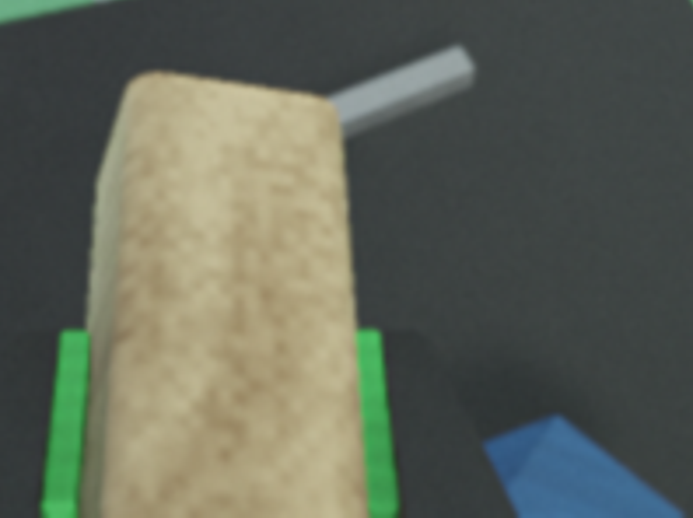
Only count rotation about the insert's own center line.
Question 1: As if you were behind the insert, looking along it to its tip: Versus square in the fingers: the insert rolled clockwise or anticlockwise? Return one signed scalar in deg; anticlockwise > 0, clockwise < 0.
-13
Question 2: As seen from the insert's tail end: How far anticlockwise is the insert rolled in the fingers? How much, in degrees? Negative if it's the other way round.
-13
